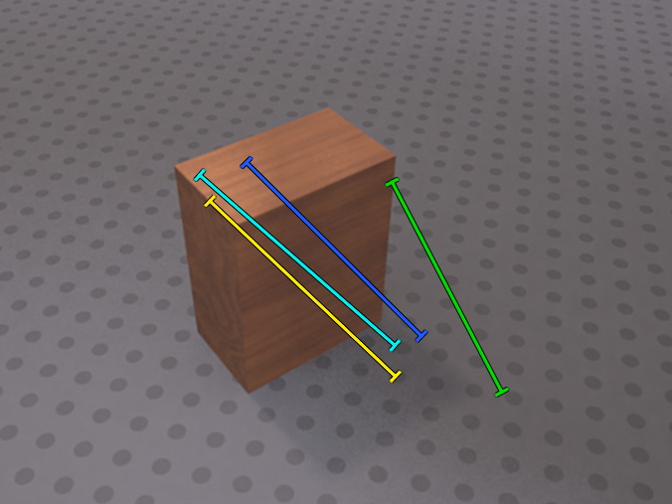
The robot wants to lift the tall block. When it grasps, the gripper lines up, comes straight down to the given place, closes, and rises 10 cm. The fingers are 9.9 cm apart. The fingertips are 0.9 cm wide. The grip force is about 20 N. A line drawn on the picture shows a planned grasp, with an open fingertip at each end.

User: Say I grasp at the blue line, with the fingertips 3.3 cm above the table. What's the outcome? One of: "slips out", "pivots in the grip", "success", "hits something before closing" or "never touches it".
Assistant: success
